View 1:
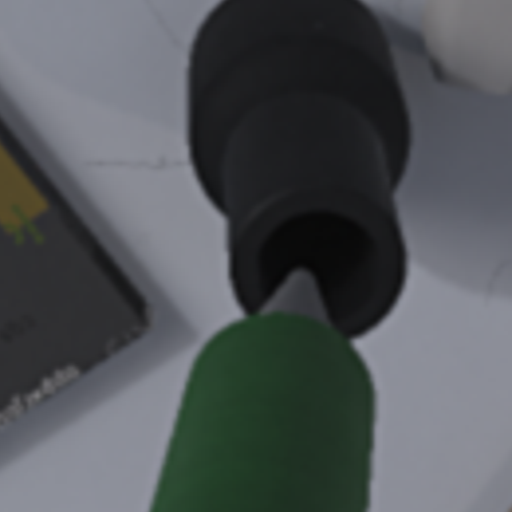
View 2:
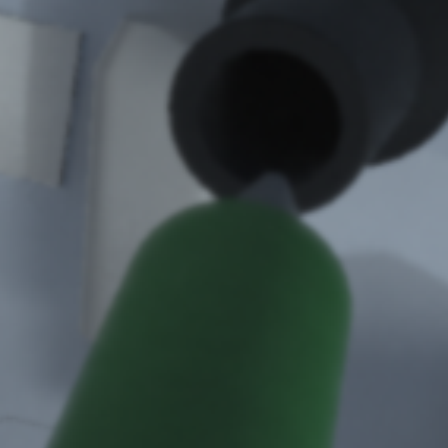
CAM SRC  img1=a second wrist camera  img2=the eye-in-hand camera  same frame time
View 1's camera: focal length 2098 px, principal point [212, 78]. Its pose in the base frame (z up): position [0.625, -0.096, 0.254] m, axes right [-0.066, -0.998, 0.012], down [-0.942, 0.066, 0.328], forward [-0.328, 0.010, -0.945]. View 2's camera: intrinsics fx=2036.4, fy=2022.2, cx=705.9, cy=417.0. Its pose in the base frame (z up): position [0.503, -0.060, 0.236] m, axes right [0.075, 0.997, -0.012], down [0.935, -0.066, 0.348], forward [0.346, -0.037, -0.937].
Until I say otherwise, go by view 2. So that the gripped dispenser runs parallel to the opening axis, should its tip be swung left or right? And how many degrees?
7 degrees right
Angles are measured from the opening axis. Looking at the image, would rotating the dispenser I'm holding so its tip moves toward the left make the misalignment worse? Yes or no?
Yes
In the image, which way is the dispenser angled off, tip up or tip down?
Tip up
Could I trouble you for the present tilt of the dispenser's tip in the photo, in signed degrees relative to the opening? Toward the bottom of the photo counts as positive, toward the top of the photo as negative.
-4°
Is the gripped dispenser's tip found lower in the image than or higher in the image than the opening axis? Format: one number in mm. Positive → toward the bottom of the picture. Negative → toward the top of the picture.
3
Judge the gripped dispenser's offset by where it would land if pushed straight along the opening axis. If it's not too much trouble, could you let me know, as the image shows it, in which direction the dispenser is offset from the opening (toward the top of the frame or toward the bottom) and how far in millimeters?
Toward the bottom of the frame, 3 mm
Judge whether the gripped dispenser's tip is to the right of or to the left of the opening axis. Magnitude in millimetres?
2 mm right
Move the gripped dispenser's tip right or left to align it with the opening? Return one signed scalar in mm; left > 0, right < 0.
2
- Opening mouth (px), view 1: [318, 268]
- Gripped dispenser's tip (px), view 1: [301, 281]
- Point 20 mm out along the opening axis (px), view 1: [331, 359]
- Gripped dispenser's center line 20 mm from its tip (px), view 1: [286, 364]
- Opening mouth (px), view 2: [270, 119]
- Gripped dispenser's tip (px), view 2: [273, 187]
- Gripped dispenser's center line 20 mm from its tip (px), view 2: [249, 268]
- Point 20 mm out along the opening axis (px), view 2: [215, 172]
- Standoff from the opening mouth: 11 mm
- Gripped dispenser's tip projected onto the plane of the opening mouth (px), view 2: [299, 158]
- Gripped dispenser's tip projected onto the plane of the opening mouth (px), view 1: [296, 237]
